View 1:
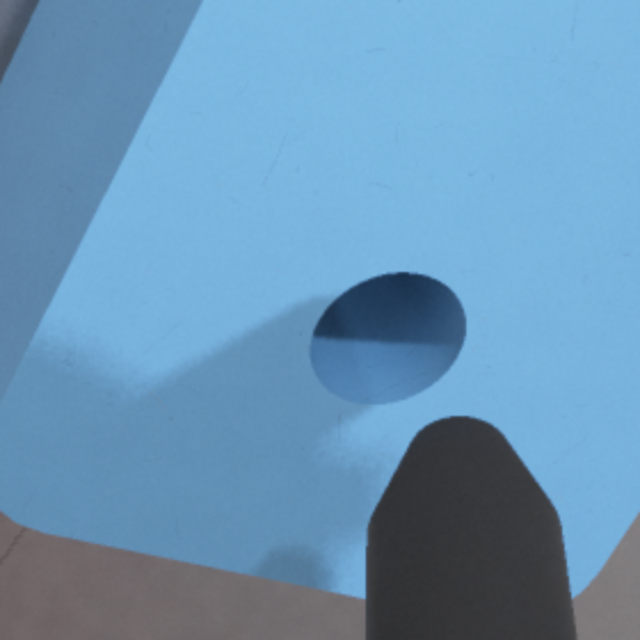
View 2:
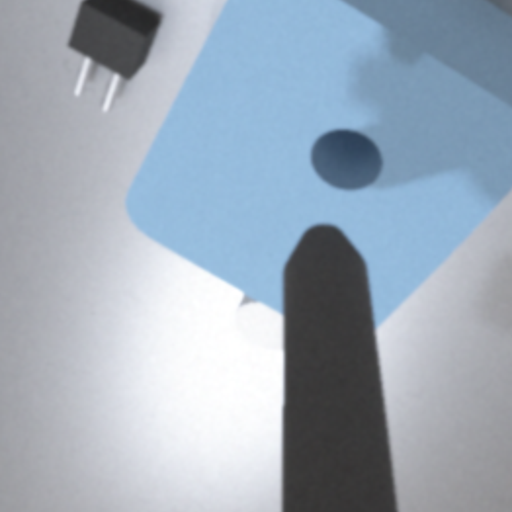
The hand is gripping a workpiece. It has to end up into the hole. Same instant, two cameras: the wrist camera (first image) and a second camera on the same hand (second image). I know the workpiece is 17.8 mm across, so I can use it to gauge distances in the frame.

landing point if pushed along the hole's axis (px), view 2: (344, 177)
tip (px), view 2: (323, 240)
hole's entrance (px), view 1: (389, 339)
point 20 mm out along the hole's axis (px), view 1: (439, 462)
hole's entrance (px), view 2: (346, 160)
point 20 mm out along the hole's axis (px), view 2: (330, 209)
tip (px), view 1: (458, 456)
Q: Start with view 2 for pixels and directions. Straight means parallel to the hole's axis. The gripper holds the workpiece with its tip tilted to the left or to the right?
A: The tip is tilted to the left.
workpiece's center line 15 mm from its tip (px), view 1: (466, 575)
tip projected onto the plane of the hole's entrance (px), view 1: (391, 302)
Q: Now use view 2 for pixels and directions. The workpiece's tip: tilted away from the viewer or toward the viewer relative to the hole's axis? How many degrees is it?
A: away, 3°
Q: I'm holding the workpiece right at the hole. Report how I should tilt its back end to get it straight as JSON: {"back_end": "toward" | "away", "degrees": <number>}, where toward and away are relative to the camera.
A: {"back_end": "away", "degrees": 3}
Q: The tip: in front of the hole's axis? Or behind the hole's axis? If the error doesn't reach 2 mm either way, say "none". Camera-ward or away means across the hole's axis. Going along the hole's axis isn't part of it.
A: behind
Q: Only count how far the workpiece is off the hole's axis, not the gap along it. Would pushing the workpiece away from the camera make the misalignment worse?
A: Yes
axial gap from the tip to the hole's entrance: 25.1 mm
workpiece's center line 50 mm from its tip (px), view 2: (334, 427)
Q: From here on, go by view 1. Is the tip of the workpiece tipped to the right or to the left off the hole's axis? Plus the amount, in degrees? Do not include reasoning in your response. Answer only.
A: right, 14°
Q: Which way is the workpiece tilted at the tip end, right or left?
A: Right
